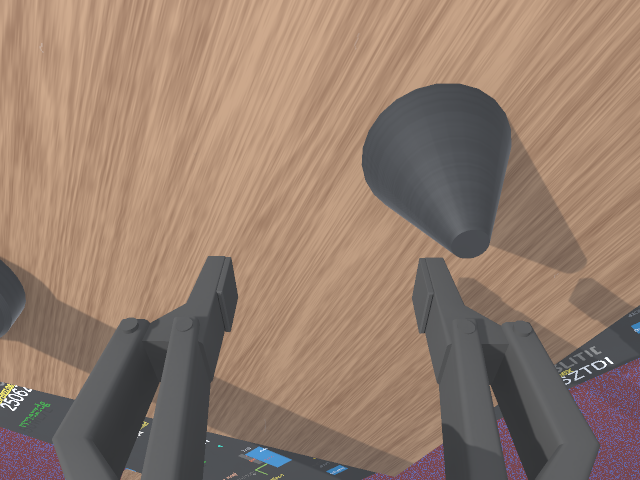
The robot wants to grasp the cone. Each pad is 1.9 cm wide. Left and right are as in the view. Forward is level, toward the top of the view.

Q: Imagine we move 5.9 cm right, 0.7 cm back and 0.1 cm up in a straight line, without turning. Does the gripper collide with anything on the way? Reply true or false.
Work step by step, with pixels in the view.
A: Path of the gripper's tip: (324, 277) to (493, 295)
Height above the table: 9.6 cm to 9.7 cm
Nothing is in the way.
Answer: false
